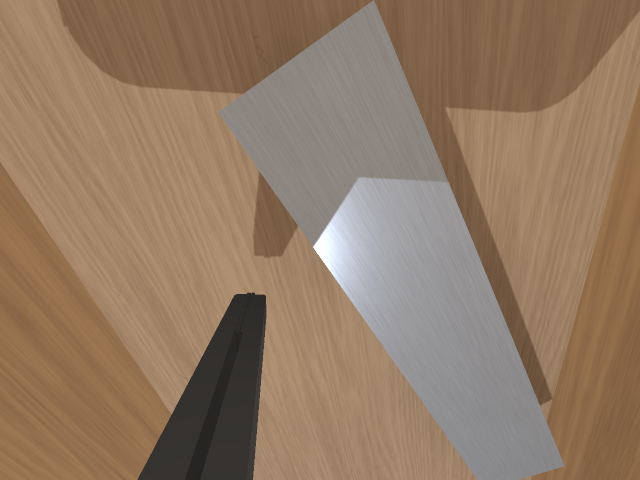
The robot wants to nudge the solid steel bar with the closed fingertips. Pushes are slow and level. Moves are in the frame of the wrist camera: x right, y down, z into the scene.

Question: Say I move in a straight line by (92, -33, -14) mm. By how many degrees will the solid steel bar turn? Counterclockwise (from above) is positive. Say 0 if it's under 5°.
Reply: -33
